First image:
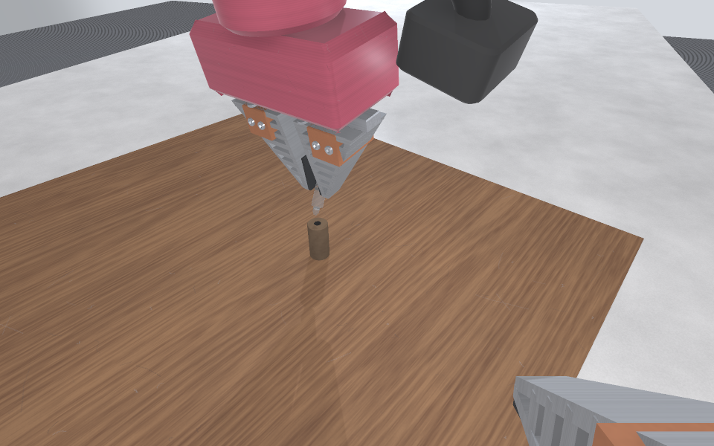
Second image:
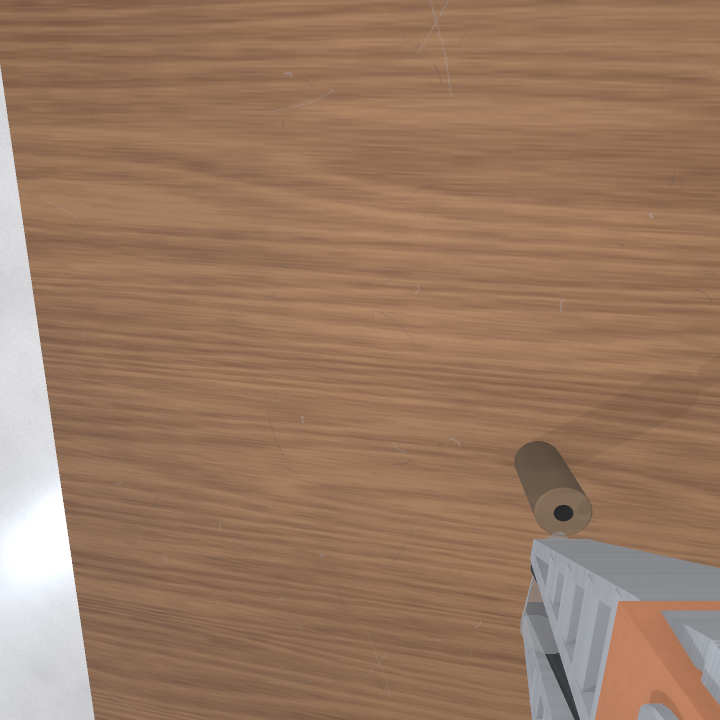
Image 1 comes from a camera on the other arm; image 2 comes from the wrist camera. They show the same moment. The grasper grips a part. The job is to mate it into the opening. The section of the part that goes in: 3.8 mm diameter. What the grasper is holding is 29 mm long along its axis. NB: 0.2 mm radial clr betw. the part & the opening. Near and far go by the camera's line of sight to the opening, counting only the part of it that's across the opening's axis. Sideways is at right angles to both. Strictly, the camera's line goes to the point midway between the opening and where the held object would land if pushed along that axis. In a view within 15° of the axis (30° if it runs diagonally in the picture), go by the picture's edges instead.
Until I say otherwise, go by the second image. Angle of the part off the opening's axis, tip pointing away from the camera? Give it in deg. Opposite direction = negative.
12

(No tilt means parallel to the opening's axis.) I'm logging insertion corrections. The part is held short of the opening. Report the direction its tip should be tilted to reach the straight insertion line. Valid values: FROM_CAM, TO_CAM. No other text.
TO_CAM

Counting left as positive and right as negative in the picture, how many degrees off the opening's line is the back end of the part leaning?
18°

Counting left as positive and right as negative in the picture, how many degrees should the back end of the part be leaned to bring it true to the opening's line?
-18°

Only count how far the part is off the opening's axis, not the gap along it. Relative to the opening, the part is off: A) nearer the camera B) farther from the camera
B

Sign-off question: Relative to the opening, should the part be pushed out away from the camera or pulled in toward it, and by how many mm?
In toward the camera, 1.9 mm
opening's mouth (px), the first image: (317, 223)
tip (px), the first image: (315, 214)
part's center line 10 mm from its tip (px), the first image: (318, 199)
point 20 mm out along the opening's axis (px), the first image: (315, 195)
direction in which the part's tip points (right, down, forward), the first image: [-0.24, 0.91, 0.35]
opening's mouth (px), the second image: (563, 513)
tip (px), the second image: (561, 535)
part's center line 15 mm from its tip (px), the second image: (552, 578)
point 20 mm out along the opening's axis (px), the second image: (596, 578)
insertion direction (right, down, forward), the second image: [0.15, -0.26, 0.95]
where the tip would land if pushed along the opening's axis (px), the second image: (555, 523)
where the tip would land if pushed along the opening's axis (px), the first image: (315, 220)

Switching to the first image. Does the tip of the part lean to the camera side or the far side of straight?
It leans to the camera side, by 14°.

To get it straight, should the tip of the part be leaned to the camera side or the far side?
Lean it 14° to the far side.
